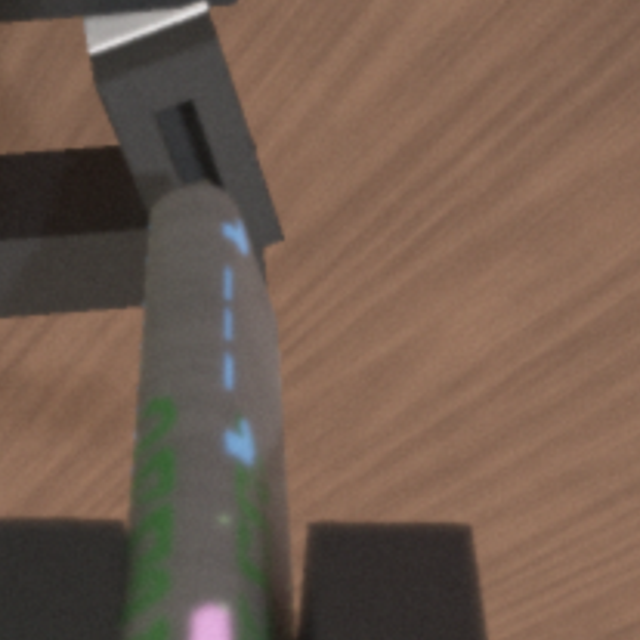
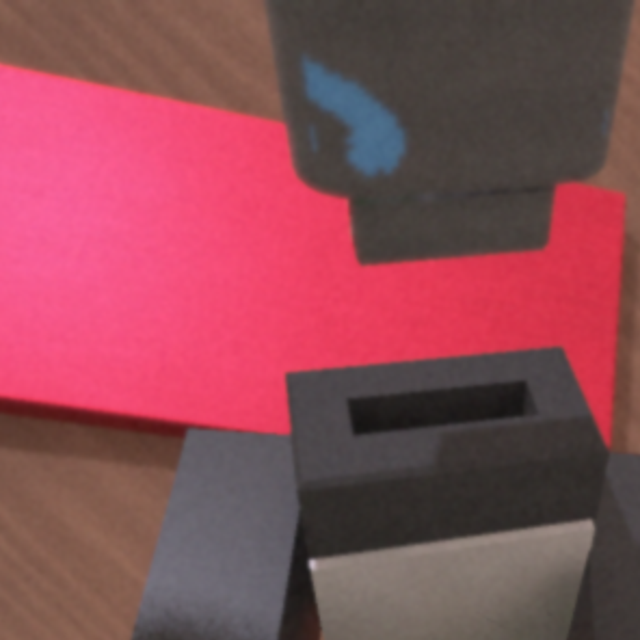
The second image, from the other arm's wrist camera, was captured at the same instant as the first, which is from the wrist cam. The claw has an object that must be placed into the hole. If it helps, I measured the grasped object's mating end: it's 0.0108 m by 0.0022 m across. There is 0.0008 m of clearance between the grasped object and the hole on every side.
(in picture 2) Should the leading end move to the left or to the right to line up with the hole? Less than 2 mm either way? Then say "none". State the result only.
none

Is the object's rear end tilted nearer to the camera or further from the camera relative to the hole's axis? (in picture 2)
nearer

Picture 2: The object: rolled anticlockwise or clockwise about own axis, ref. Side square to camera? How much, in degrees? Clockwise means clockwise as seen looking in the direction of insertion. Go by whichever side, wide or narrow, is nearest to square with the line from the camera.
anticlockwise, 11 degrees
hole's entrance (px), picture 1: [196, 169]
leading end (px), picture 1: [216, 237]
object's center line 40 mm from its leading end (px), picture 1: [215, 572]
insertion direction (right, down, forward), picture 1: [-0.19, -0.71, 0.68]
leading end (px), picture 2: [451, 246]
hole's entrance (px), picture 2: [443, 406]
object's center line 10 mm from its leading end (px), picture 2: [452, 69]
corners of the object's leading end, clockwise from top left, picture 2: [356, 242], [534, 227], [543, 250], [361, 266]
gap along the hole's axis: 11.7 mm
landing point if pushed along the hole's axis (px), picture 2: [449, 405]
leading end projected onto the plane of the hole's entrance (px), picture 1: [198, 173]
